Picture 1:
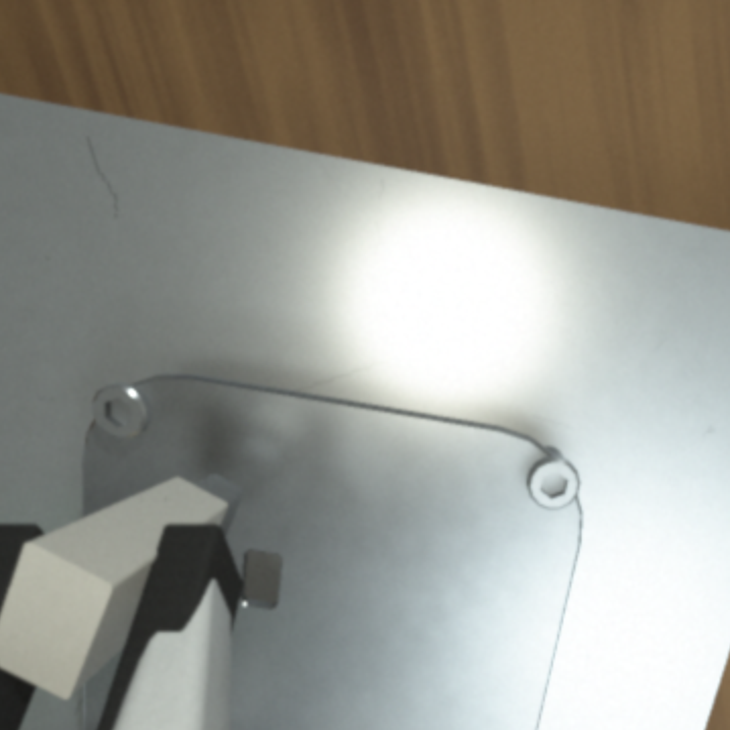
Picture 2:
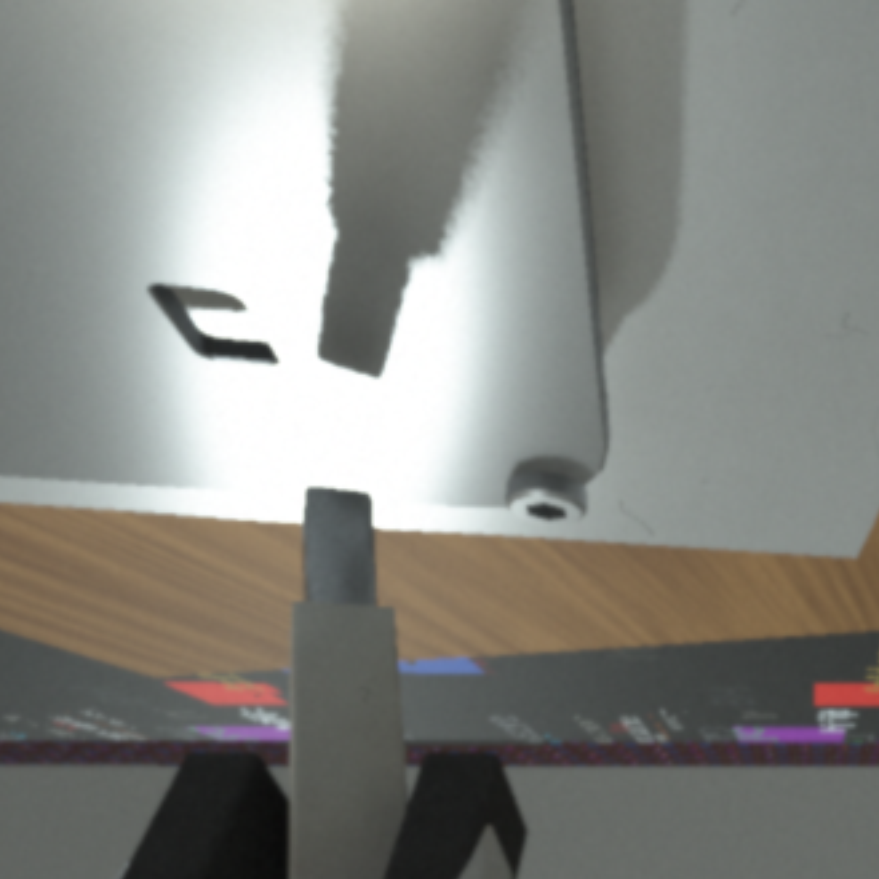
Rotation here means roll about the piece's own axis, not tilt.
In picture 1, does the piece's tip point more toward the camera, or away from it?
Away
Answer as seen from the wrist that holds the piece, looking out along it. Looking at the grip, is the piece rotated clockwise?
Yes
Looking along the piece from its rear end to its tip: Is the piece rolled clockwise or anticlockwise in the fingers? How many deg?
Clockwise, 28°
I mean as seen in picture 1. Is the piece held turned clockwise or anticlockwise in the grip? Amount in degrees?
Clockwise, 28°
